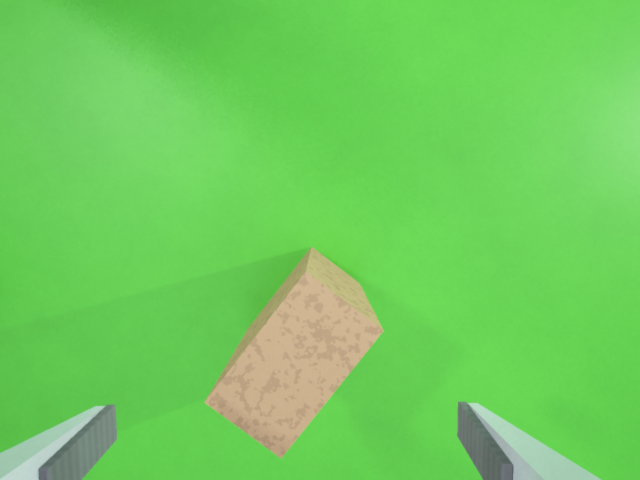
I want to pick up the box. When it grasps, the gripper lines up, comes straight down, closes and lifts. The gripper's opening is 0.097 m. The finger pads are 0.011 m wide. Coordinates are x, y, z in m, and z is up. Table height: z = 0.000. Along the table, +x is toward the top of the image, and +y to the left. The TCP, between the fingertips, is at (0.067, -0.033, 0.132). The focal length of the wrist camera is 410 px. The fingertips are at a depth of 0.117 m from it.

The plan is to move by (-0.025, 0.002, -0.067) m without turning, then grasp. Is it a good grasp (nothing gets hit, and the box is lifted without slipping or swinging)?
No

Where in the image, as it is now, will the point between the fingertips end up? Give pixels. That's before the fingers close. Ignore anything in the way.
(294, 395)

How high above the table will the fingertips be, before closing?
0.064 m

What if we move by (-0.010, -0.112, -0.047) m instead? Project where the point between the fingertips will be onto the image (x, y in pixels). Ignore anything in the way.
(575, 382)

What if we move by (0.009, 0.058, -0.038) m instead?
(140, 344)

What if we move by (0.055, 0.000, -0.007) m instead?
(287, 225)
